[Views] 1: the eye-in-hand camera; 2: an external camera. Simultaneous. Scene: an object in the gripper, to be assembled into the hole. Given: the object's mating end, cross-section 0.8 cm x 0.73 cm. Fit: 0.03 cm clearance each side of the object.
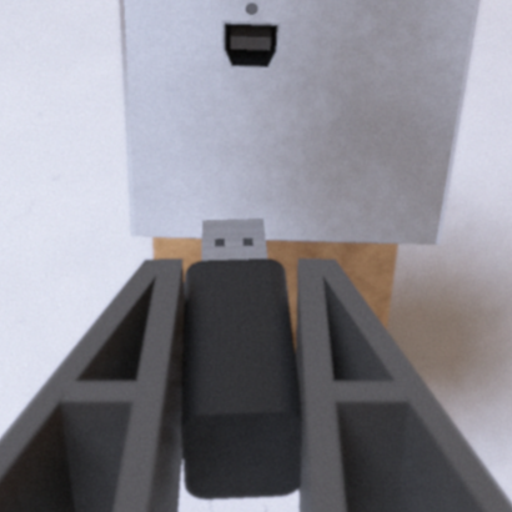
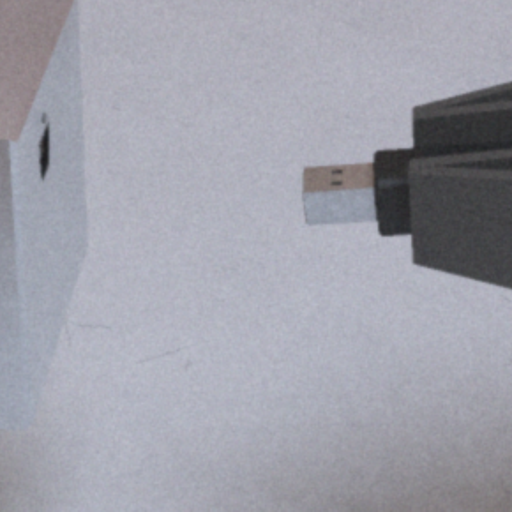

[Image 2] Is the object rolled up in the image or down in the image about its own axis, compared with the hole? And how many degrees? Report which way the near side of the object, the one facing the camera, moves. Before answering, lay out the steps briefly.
Across its tip, its midline runs from x=302, y=179 to x=306, y=216
Matched to the hole, that would run from x=302, y=179 to x=306, y=217
So it's rolled about 2° down in the image
Final answer: Down, 2°
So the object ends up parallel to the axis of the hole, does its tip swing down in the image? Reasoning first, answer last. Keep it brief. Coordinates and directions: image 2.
Tip at x=304, y=198
10 mm back along its center line: x=364, y=194
If it were straight, that would be at x=364, y=201
The difference has a component of 6.9 px up in the image
At about 5.99 px/mm, that's 6.9 / 5.99 = 1.2 mm
Its rear end leans asin(1.2 / 10) = 7° that way, so its tip points down in the image
Final answer: No
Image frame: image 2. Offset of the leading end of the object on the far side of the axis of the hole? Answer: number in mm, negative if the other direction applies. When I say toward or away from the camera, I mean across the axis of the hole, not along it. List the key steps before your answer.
Image 2: tip at x=304, y=198, hole at x=44, y=153
Image 1: tip at x=233, y=241, hole at x=250, y=45
Let g be the gap along the axis, d the offset away from image 2's camera, and s the offset downward in image 2
s ≈ 5.5 mm
In image 2 it looks 43.5 mm out along the axis: 0.98 g + 0.18 d = 43.5
In image 1 it looks -1.6 mm across the axis (right is positive): 0.86 d - 0.51 s = -1.6
Solving: g = 44.1 mm, d = 1.4 mm
Final answer: 1.4
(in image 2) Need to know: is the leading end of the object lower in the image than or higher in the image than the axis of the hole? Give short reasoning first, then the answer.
Tip at x=304, y=198, hole at x=44, y=153
Gap along the axis ≈ 44.0 mm
Pushed straight in, it lands at x=44, y=185
Its miss has a component of 32.8 px down in the image
Scale that way ≈ 5.96 px/mm
Offset = 32.8 / 5.96 = 5.5 mm
Final answer: Lower
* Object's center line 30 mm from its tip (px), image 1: x=240, y=395
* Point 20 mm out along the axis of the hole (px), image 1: x=248, y=110
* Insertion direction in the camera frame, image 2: [-1.00, -0.04, 0.04]
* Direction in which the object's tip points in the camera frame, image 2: [-1.00, 0.07, 0.04]
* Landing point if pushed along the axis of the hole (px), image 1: x=240, y=74
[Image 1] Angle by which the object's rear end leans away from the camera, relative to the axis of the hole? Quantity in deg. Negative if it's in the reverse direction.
-6
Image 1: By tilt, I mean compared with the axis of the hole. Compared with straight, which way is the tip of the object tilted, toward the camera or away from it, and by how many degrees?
Away from the camera, 6°
